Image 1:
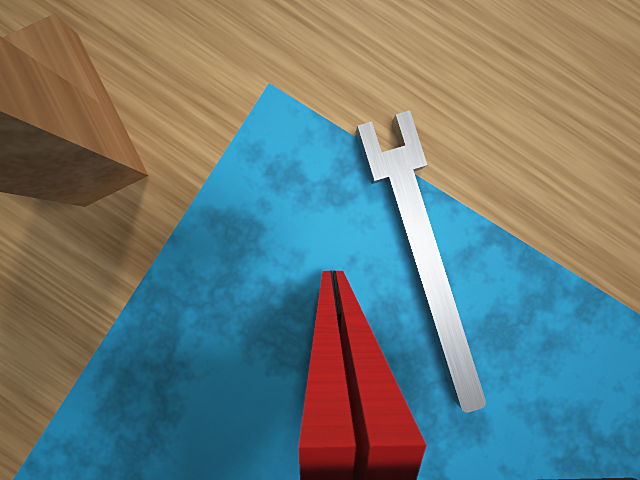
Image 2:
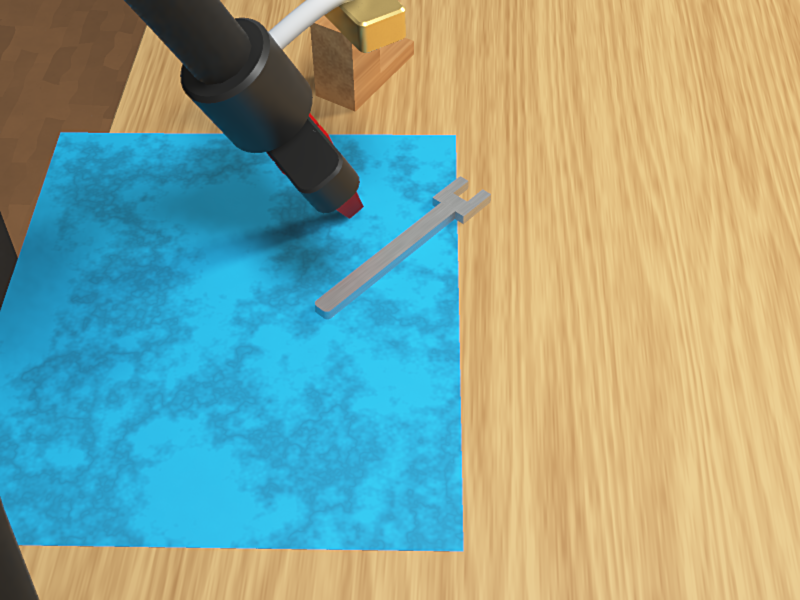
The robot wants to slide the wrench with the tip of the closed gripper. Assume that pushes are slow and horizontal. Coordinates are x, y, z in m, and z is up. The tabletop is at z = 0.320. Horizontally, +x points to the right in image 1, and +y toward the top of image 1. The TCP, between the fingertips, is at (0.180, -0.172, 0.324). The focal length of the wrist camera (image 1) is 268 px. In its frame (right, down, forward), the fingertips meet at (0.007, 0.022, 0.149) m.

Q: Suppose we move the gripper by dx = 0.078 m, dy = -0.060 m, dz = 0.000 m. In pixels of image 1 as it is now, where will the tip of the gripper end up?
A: (472, 387)

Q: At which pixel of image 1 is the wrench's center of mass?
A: (421, 248)

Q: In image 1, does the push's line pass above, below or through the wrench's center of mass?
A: Below it

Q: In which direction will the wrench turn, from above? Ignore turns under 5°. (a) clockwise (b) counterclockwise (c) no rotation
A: b

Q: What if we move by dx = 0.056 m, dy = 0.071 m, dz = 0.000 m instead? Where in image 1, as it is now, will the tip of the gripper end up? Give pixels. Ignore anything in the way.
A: (430, 154)

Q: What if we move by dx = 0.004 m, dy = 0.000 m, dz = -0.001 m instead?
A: (338, 279)
